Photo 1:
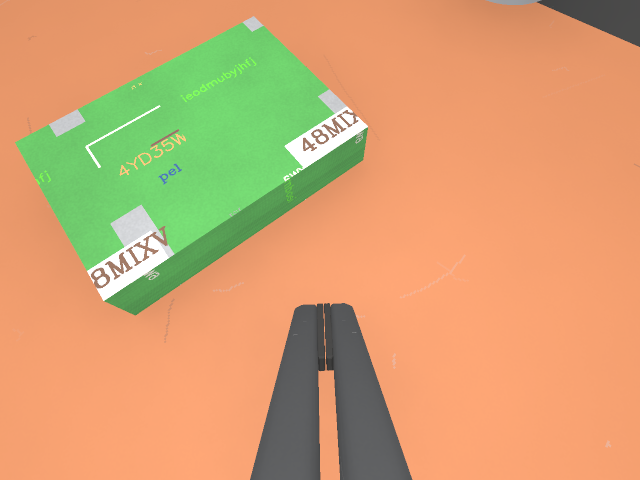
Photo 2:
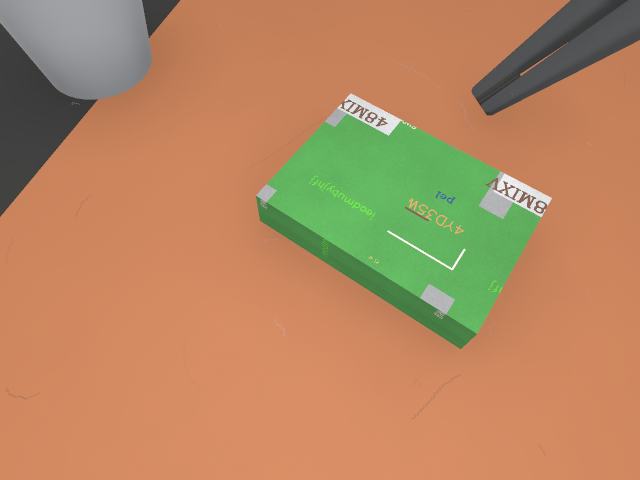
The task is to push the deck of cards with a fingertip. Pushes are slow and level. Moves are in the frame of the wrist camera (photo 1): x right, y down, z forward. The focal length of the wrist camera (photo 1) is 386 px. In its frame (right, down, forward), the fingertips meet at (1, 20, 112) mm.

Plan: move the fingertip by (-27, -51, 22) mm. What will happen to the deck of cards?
It slides, and turns counterclockwise by about 10° (seen from above).
